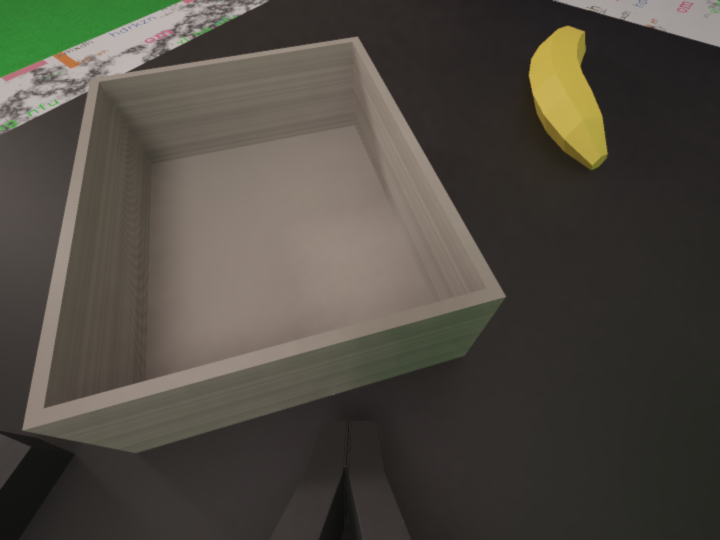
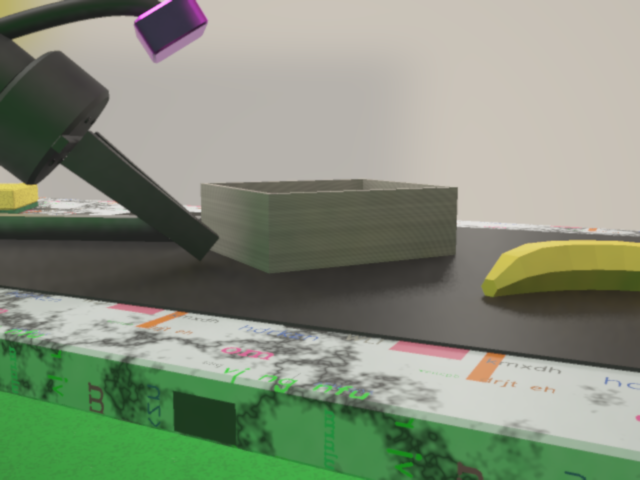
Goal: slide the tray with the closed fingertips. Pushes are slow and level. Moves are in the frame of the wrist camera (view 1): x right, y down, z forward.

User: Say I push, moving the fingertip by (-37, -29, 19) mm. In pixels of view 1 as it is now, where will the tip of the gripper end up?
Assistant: (252, 347)

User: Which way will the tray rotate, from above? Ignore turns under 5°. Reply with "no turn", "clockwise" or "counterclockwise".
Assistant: clockwise

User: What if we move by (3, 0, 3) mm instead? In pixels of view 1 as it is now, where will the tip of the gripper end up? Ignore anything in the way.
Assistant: (357, 443)

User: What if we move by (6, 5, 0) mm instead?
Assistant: (369, 461)
